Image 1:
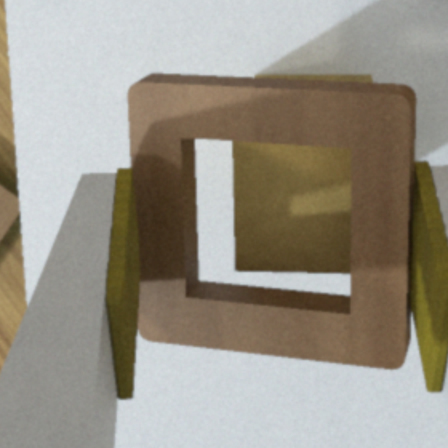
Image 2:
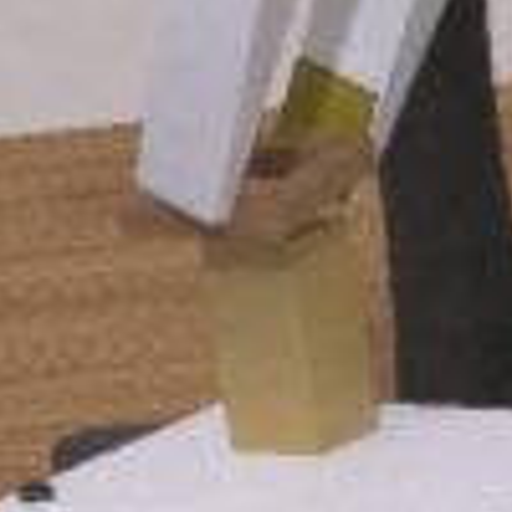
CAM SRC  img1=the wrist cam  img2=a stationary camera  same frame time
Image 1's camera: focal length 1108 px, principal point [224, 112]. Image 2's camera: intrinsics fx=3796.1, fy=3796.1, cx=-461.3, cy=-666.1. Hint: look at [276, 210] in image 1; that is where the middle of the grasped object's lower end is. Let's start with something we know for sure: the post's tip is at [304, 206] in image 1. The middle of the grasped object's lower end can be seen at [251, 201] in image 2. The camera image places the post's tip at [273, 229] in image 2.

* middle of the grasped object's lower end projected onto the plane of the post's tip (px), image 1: [279, 196]
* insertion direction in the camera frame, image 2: [0.14, 0.99, -0.07]
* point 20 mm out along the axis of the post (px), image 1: [297, 268]
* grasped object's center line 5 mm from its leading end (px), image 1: [266, 225]

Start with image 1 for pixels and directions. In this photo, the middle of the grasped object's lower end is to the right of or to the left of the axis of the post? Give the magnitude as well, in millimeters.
left, 3.3 mm

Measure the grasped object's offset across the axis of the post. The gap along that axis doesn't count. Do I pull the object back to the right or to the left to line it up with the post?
right
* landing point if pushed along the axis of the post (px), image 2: [256, 233]
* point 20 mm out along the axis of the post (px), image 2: [255, 110]
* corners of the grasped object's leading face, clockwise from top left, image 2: [118, 238], [221, 163], [384, 164], [283, 241]

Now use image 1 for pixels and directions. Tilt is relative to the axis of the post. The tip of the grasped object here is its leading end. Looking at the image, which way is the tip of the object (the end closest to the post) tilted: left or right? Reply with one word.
right

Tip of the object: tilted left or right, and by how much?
Right by 10.2°

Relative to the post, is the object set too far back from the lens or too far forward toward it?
Too far forward toward the lens, 0.8 mm.

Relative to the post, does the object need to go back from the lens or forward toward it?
Back from the lens, 0.8 mm.

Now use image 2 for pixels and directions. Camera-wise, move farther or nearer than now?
Farther
